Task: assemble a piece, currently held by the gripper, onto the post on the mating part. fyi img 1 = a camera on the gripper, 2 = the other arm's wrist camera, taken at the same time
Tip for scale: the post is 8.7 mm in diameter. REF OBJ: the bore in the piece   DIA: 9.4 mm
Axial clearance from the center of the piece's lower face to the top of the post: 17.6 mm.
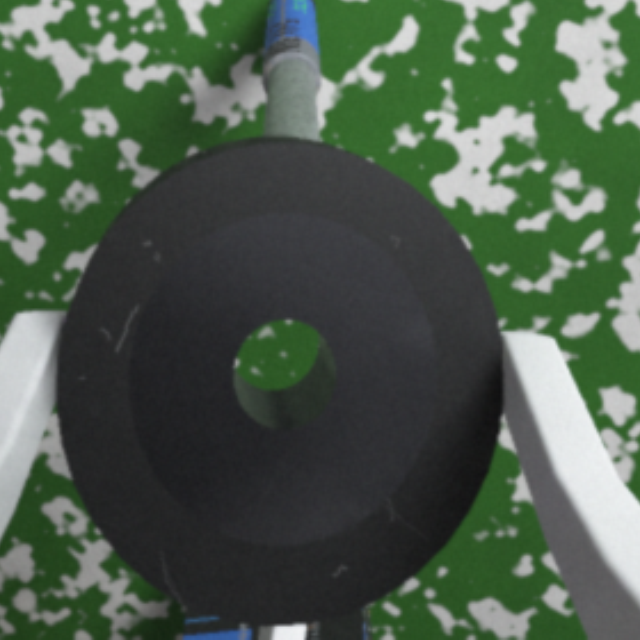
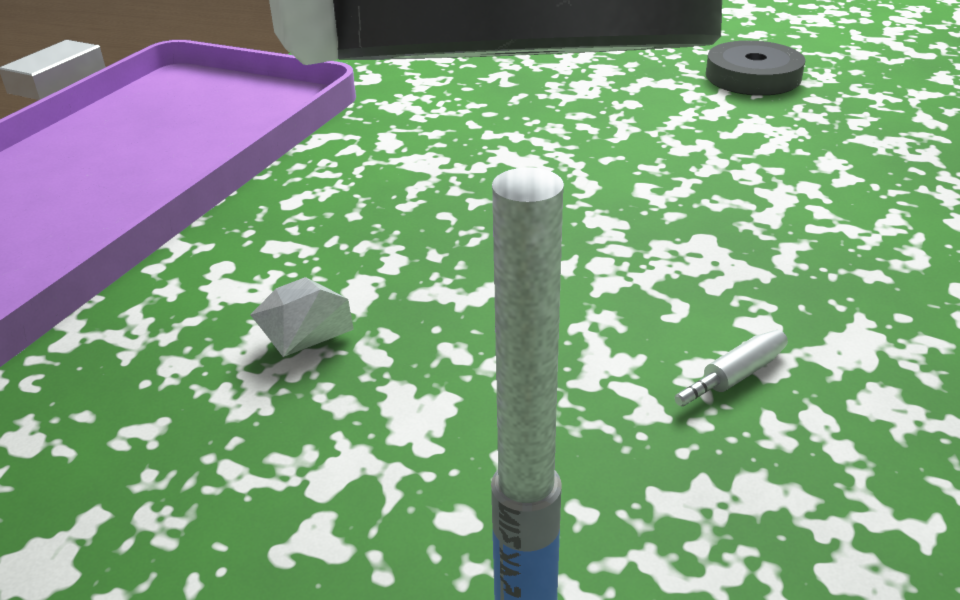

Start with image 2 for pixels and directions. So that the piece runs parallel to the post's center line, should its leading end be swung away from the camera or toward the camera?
Away

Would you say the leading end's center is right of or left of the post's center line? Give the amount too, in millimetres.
0.6 mm left

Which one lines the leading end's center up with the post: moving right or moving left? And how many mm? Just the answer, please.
0.6 mm right

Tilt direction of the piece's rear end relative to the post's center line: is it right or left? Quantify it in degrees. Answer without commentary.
2° left

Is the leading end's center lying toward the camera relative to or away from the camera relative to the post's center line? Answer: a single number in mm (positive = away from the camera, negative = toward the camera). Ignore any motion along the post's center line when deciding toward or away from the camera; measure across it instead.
-2.9
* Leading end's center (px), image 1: (273, 341)
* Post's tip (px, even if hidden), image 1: (291, 230)
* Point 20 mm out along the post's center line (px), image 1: (290, 336)
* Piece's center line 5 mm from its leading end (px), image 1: (279, 357)
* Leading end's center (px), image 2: (522, 52)
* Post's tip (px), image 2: (527, 184)
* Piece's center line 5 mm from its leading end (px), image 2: (521, 4)
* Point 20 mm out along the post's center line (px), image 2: (528, 21)
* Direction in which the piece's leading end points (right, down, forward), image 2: [0.04, 0.97, 0.25]
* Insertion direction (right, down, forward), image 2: [0.03, 0.81, 0.58]
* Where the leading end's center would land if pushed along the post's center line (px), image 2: (522, 195)
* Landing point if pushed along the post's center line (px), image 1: (276, 247)
